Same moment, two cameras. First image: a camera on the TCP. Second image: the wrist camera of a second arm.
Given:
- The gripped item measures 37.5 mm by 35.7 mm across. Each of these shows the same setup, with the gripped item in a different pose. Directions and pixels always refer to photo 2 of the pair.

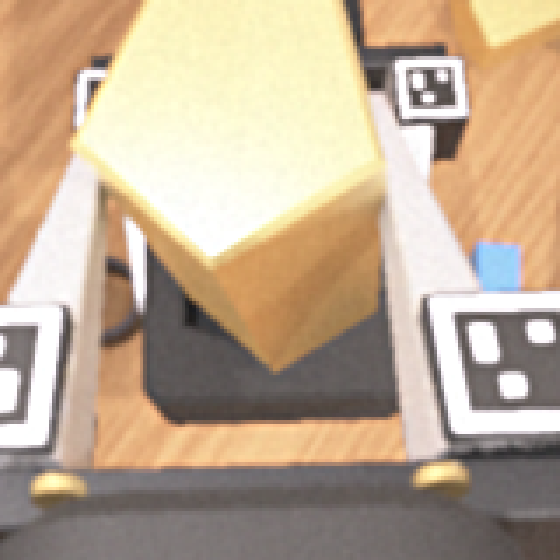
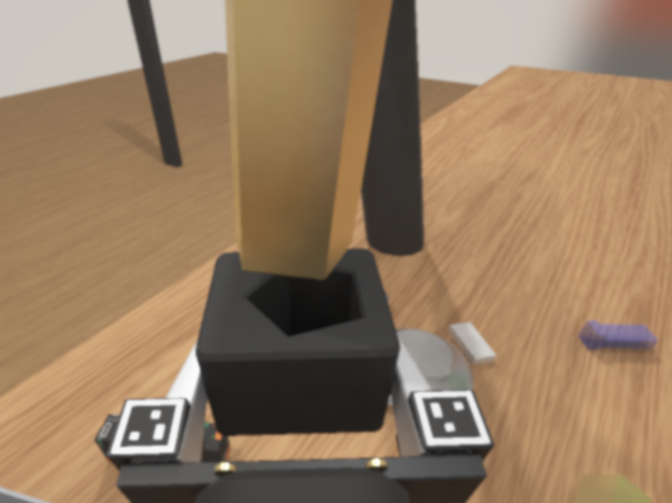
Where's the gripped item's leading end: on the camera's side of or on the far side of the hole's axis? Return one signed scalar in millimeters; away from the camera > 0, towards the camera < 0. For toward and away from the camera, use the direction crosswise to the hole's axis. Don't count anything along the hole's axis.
5.1
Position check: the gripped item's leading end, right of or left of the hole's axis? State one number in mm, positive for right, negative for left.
-5.1

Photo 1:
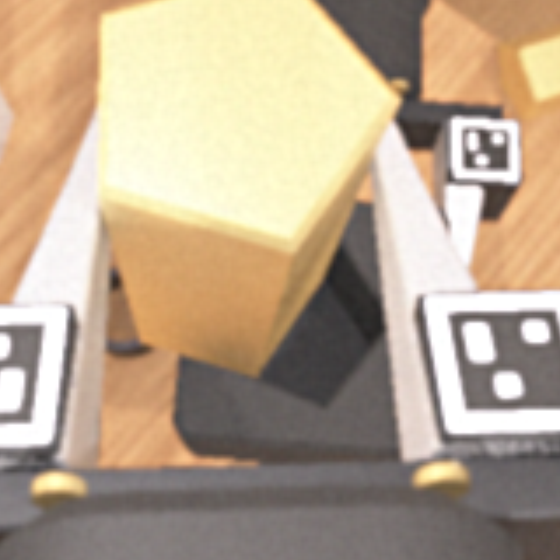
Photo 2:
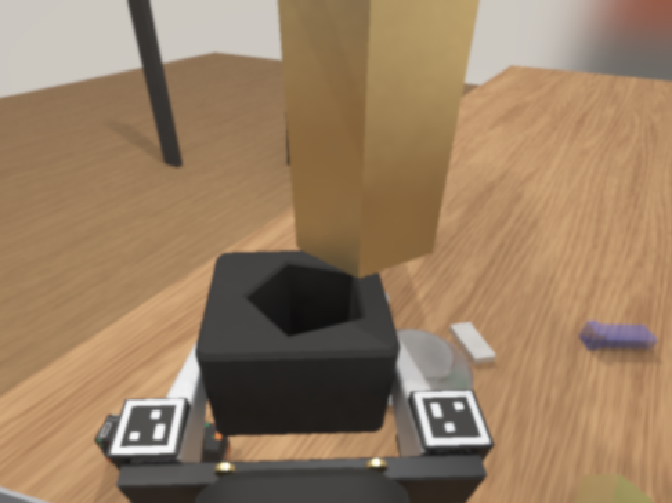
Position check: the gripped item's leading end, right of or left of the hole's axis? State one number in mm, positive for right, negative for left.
16.4

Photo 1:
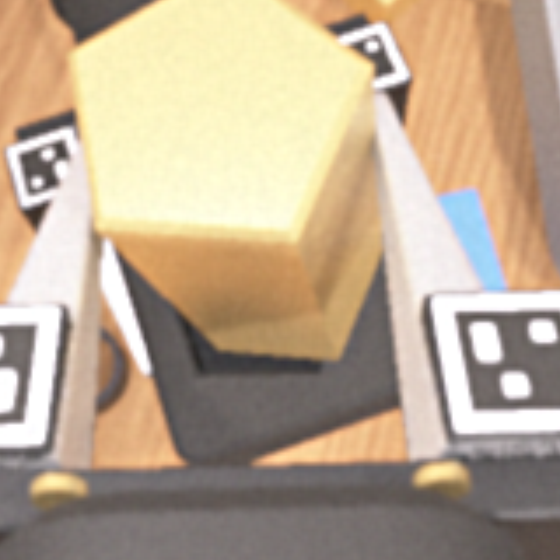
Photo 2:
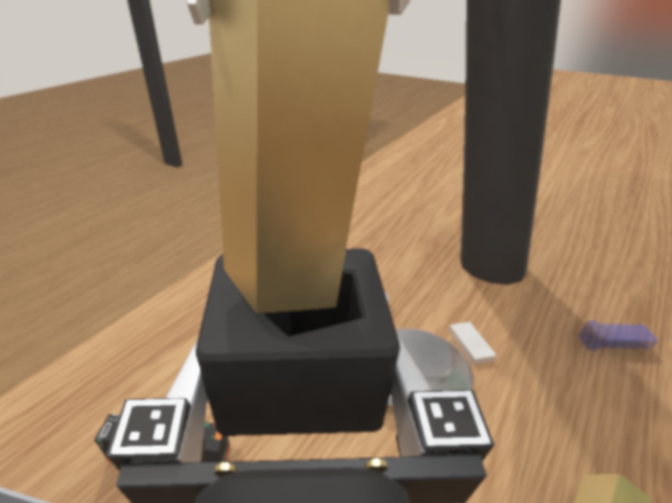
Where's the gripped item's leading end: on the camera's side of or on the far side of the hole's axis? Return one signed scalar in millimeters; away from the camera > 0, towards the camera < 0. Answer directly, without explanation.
0.4
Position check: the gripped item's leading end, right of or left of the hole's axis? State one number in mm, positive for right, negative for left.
-6.7

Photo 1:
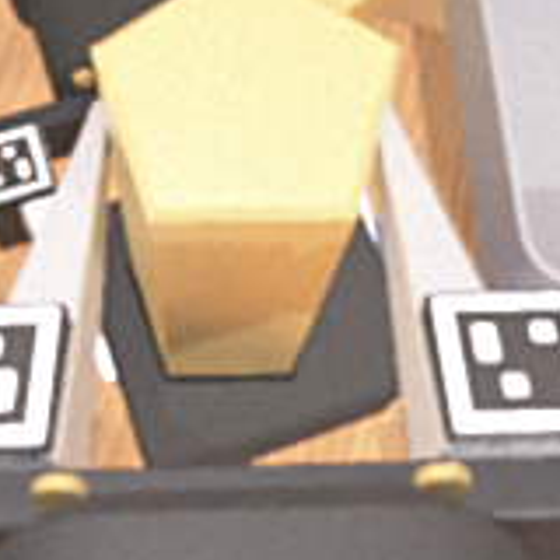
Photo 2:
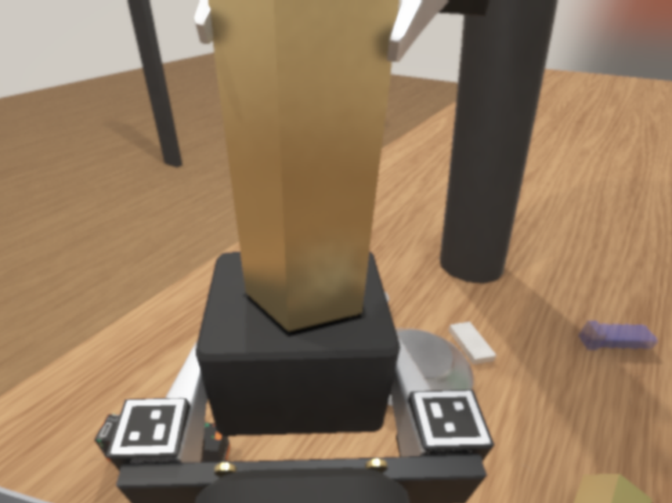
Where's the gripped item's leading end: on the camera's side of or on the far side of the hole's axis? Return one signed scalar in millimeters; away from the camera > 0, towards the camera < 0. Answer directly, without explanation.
-0.1
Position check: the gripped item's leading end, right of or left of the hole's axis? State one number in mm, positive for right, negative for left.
-0.1
